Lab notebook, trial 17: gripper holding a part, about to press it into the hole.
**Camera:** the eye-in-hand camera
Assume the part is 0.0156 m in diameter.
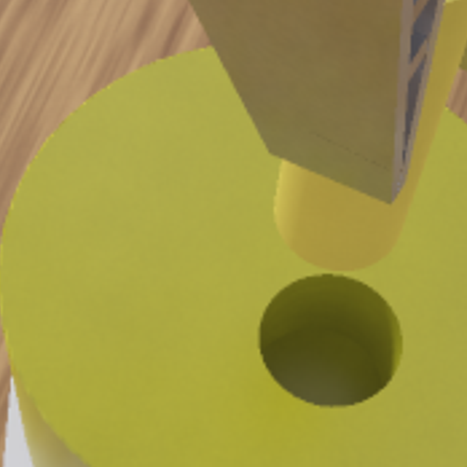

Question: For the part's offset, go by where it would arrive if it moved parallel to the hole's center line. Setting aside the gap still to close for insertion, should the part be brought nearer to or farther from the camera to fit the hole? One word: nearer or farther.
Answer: nearer
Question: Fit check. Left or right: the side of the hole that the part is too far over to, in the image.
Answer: Left
